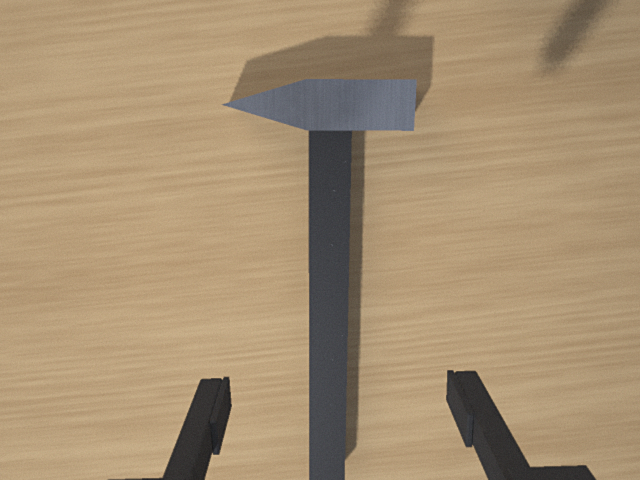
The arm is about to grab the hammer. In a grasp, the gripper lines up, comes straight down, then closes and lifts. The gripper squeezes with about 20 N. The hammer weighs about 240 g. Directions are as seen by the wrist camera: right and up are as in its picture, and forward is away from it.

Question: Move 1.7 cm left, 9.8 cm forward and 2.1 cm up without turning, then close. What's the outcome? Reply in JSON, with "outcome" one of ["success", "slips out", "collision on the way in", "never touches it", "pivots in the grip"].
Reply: {"outcome": "pivots in the grip"}
